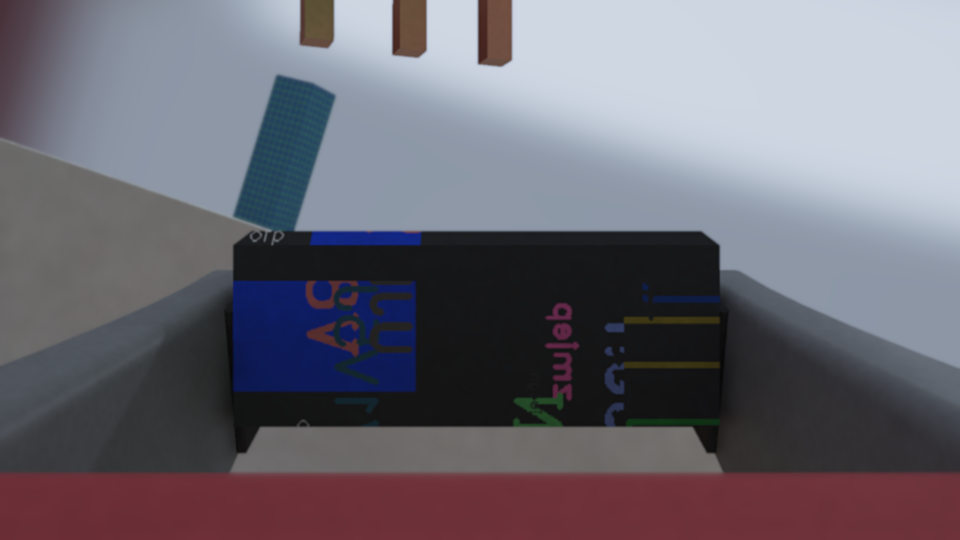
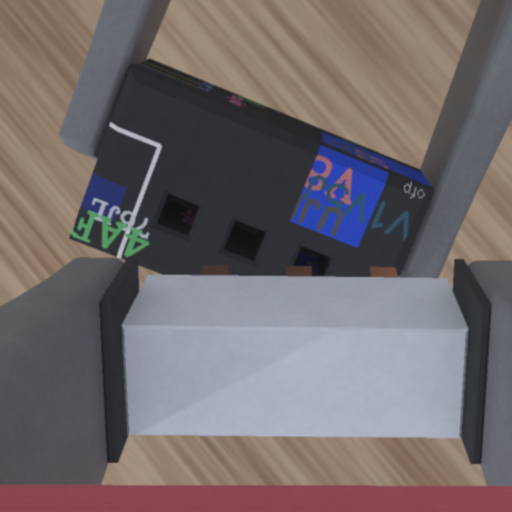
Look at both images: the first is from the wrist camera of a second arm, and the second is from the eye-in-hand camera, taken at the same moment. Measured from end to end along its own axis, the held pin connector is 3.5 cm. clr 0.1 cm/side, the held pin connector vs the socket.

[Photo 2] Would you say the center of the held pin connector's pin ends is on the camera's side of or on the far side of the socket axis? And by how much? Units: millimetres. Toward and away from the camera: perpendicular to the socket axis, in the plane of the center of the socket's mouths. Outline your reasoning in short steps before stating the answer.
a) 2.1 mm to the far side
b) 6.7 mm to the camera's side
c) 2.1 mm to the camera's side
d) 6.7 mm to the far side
Photo 2: leading end at (299, 277), socket at (244, 241)
Photo 1: leading end at (409, 53), socket at (472, 235)
Let g be the gap along the axis, d the offset away from photo 2's camera, and s the offset to the right in photo 2
s ≈ 9.0 mm
In photo 2 it looks 3.4 mm out along the axis: 0.27 g + 0.96 d - 0.1 s = 3.4
In photo 1 it looks 23.6 mm out along the axis: 1.0 g - 0.03 d + 0.01 s = 23.6
Solving: g = 23.4 mm, d = -2.1 mm
=> c
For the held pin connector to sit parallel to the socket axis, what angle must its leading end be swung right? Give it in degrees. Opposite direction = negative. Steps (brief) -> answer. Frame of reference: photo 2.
Leading end at (299, 277)
30 mm back along its center line: (295, 363)
If it were straight, that would be at (299, 356)
The difference has a component of 2.7 px left
At about 8.79 px/mm, that's 2.7 / 8.79 = 0.3 mm
Its back end leans asin(0.3 / 30) = 1° that way, so its leading end points right
=> -1
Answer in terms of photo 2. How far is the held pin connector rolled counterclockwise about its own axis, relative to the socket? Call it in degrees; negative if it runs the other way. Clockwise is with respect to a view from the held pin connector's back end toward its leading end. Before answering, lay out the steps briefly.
Across its leading end, its midline runs from (203, 276) to (394, 278)
Matched to the socket, that would run from (209, 242) to (386, 311)
So it's rolled about 22° counterclockwise
=> +22
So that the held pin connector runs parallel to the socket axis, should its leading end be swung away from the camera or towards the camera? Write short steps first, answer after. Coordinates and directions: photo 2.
Leading end at (299, 277)
30 mm back along its center line: (295, 363)
If it were straight, that would be at (299, 356)
The difference has a component of 7.8 px away from the camera
At about 8.21 px/mm, that's 7.8 / 8.21 = 1.0 mm
Its back end leans asin(1.0 / 30) = 2° that way, so its leading end points towards the camera
=> away
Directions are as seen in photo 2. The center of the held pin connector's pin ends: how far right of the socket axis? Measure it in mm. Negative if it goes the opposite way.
+9.0
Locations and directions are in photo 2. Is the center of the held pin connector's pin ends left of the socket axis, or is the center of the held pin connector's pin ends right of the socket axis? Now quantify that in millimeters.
right, 9.0 mm
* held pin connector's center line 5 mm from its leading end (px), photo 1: (409, 15)
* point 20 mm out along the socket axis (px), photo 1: (472, 87)
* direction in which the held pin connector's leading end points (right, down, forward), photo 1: [0.00, 1.00, -0.03]
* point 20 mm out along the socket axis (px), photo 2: (237, 277)
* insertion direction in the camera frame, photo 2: [-0.02, -0.26, 0.96]
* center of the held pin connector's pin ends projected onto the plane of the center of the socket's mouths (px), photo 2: (299, 236)
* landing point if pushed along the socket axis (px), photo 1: (409, 234)
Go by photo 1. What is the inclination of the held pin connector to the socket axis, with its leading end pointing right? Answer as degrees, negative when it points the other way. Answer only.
0
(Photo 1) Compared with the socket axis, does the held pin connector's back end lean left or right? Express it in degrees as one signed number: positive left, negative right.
0
